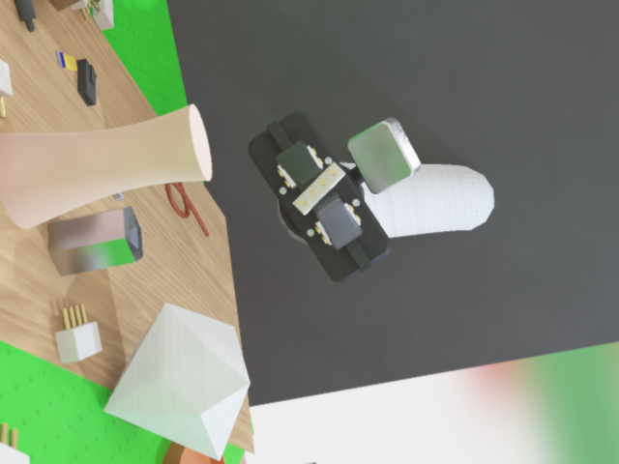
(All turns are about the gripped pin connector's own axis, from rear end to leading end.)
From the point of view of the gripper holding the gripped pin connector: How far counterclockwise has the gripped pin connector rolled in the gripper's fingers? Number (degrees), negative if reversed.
-12
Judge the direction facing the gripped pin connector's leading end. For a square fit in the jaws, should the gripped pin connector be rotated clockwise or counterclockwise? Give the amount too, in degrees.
Clockwise, 12 degrees
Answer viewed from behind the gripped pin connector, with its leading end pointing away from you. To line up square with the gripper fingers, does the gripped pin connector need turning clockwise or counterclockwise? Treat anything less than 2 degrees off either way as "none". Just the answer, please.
Counterclockwise
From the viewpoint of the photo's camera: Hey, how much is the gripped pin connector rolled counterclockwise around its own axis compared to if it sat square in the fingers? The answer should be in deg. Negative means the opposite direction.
+12
